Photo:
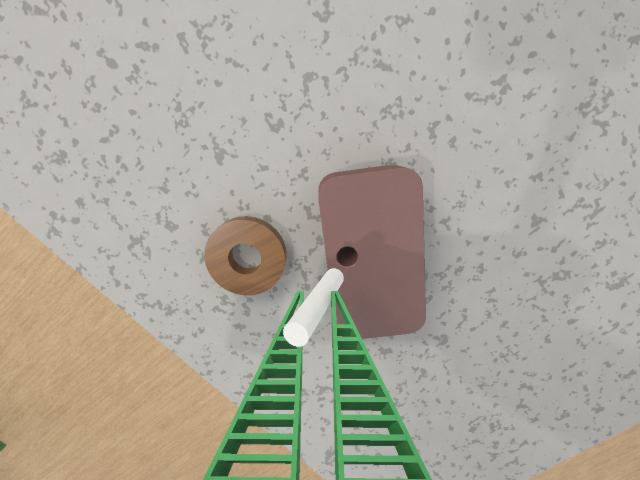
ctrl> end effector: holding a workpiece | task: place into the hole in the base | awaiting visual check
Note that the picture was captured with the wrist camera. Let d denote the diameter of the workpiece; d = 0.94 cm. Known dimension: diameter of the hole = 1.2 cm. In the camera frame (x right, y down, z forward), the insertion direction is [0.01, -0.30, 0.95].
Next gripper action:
Tilt the workpiece's tail end 18° to the right and 5° further from the camera, pivoting on its tip. Shift the workpiece 9 mm to the right and 1 mm nearer to the camera. Then slide it straight in.
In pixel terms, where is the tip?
[334, 277]
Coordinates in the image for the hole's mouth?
[347, 257]
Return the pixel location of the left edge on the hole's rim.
[337, 259]
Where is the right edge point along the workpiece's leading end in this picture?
[343, 276]
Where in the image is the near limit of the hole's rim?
[345, 247]
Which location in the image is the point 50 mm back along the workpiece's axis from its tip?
[298, 331]
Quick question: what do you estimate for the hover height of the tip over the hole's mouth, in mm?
21 mm
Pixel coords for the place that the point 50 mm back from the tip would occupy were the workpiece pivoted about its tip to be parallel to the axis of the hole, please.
[342, 337]
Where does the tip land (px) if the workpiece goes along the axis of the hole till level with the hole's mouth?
[332, 261]
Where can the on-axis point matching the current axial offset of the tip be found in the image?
[351, 271]
